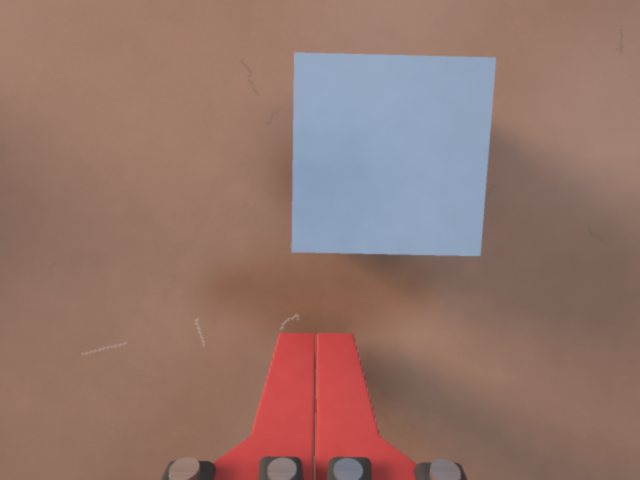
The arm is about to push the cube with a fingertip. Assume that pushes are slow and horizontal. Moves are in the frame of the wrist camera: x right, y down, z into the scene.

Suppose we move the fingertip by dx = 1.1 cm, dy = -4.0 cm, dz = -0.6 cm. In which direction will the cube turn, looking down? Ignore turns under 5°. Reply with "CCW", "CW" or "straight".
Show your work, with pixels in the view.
The push goes from (316, 349) to (361, 199).
In the view, it goes mostly up.
The center of mass is at (376, 161). Projected to the push's height, it's at (370, 163).
The push's line passes through the center of mass.
Pushing up, through the center of mass, slides it with almost no turn.
Answer: straight

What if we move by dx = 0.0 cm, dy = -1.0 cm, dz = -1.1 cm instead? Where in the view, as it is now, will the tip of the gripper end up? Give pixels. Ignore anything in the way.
(315, 321)
